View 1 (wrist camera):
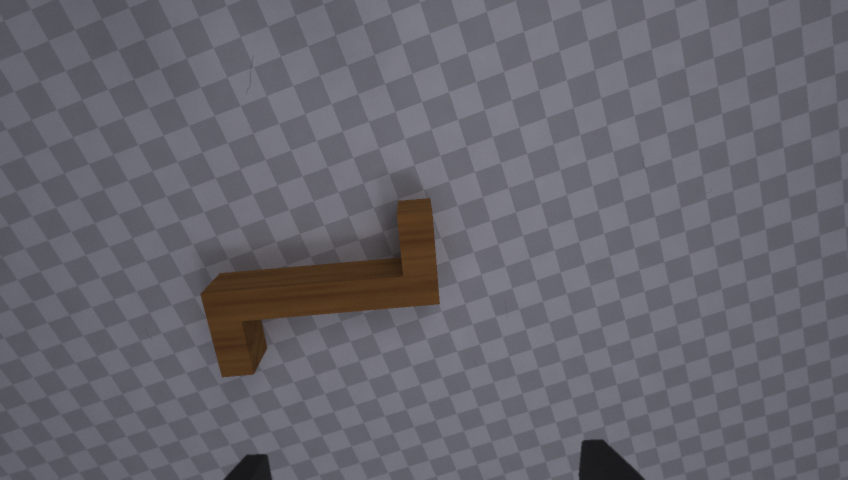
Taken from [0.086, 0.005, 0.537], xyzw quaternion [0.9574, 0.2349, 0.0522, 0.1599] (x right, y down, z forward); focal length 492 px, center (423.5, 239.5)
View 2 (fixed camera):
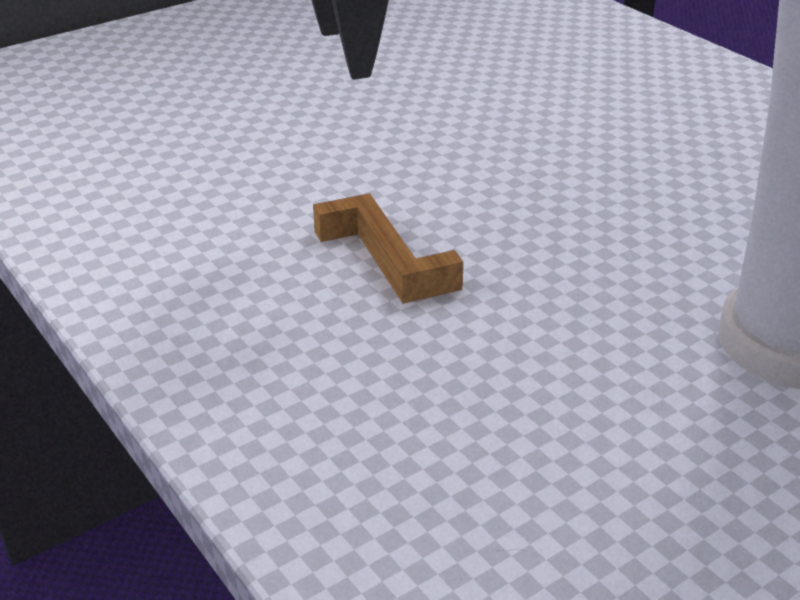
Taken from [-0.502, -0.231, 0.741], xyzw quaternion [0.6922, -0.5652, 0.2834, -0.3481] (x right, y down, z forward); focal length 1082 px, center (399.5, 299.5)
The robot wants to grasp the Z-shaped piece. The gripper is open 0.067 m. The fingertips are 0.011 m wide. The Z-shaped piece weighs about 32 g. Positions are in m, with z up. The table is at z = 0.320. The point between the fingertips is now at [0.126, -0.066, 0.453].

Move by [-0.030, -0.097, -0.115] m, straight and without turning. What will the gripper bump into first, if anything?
Nothing

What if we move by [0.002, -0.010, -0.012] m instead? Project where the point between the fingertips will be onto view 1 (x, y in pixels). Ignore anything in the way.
[412, 460]

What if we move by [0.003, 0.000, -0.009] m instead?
[436, 440]

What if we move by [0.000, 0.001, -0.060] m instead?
[422, 324]

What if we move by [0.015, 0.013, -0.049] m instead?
[482, 331]

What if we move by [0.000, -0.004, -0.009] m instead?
[416, 447]

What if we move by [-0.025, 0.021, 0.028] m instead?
[345, 448]
